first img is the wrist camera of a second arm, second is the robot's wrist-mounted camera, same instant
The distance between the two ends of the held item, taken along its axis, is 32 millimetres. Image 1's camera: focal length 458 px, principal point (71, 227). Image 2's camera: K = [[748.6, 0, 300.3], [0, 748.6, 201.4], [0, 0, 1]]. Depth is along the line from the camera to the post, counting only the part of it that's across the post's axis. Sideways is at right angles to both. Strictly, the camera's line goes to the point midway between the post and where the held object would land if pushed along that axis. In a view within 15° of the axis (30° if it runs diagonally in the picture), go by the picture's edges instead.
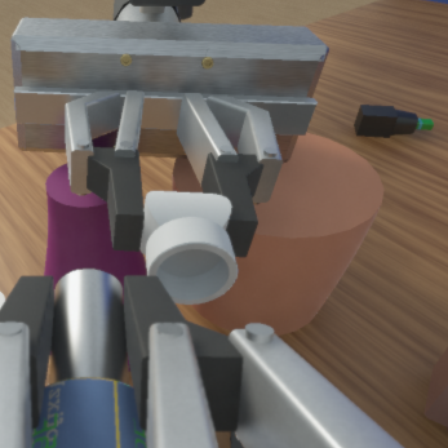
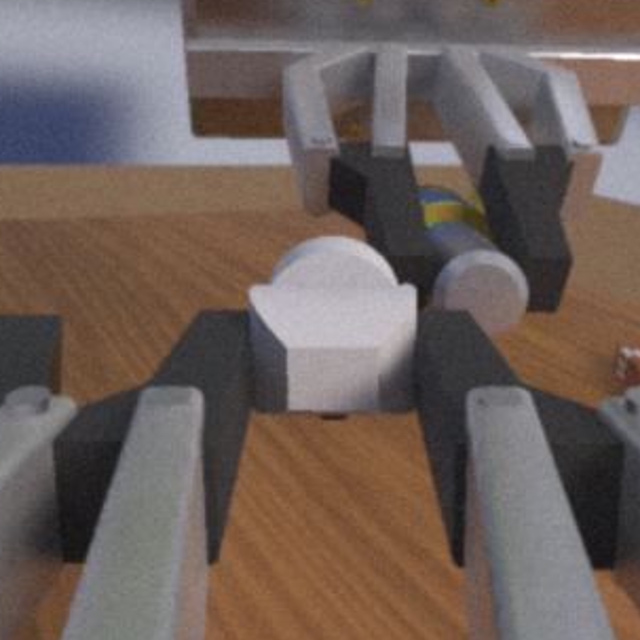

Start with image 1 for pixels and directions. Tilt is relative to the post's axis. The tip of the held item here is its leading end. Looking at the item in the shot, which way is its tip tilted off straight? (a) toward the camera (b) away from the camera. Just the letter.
a
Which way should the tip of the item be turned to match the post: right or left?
Right
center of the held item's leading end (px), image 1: (192, 275)
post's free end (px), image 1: (88, 286)
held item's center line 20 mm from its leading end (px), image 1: (183, 228)
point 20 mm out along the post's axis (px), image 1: (88, 234)
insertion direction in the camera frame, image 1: [-0.03, 0.67, -0.74]
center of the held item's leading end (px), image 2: (332, 300)
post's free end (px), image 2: (482, 300)
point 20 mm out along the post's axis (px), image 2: (514, 337)
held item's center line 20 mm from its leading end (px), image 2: (332, 344)
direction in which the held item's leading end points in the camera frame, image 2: [0.04, -0.21, 0.98]
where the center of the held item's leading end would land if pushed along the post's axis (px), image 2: (331, 294)
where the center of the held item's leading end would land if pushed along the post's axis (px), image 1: (194, 285)
